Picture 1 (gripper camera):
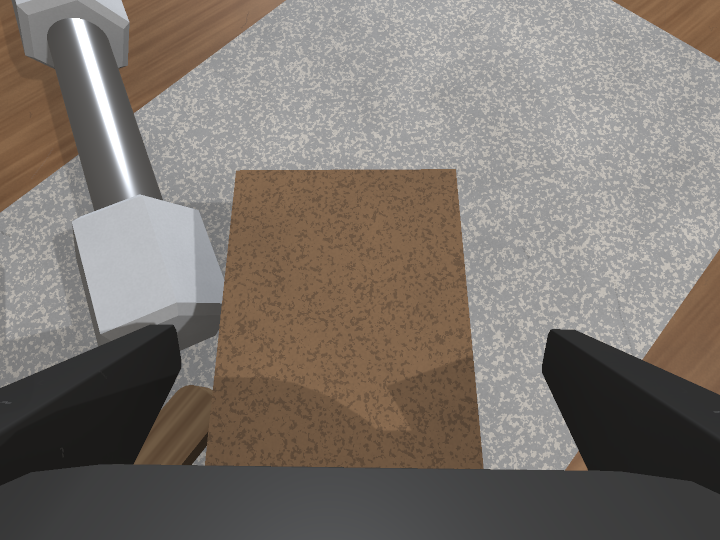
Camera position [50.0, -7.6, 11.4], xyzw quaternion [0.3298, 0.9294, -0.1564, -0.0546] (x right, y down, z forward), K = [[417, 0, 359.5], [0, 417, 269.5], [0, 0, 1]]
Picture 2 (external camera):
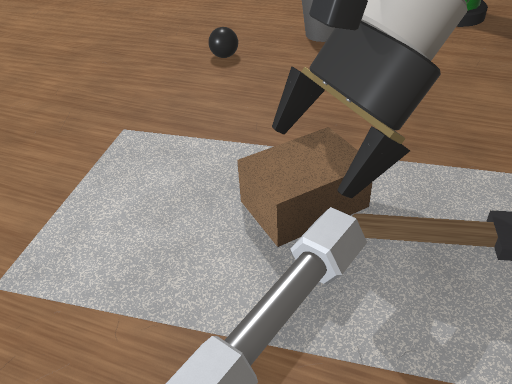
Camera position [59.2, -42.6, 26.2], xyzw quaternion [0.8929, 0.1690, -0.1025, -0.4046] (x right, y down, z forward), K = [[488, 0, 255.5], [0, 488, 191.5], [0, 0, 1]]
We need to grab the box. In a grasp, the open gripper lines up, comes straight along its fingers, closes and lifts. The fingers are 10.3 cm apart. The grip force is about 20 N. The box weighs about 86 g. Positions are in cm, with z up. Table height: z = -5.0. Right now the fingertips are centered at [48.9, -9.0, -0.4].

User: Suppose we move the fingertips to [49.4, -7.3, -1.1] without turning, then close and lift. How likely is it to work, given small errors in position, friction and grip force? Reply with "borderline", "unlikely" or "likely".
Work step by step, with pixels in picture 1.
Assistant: Open fingertips: [206, 405] and [566, 410]
Their height above the table: 3.9 cm
Way in: clear.
The fingers overlap it by 2.0 cm from their tips.
Width at the pads: 7.1 cm
Once gripped, the pads press on it head-on.
Weight: about 86 g
Center of mass: [347, 338]
The pads can hold that.
Answer: likely

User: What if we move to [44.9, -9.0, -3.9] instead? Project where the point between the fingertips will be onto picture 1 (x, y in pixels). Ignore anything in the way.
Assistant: [442, 296]

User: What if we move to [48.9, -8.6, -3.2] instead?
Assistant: [368, 368]

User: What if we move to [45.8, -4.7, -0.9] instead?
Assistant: [541, 398]

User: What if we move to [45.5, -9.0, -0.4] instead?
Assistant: [450, 275]
